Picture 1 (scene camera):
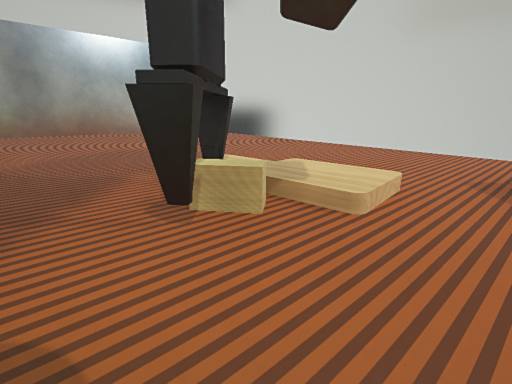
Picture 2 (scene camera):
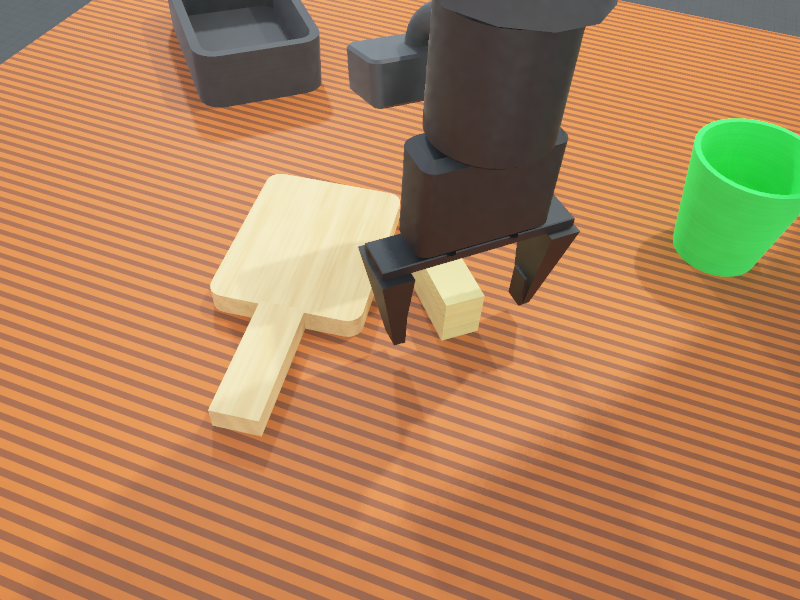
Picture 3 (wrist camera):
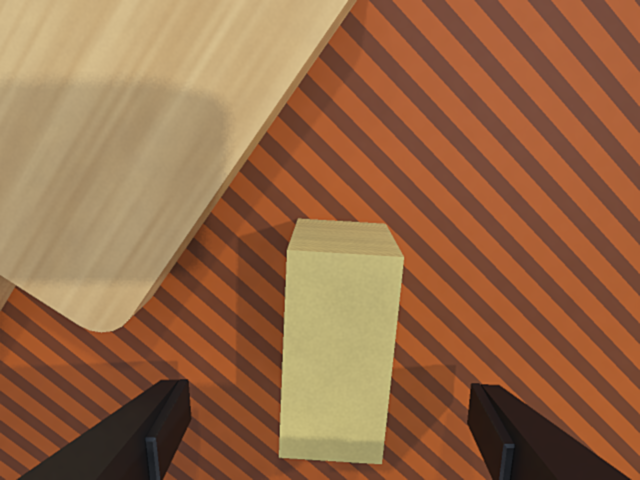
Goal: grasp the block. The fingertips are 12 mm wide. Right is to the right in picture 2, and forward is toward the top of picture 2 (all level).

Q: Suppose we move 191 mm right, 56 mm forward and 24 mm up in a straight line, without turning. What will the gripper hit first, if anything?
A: The block
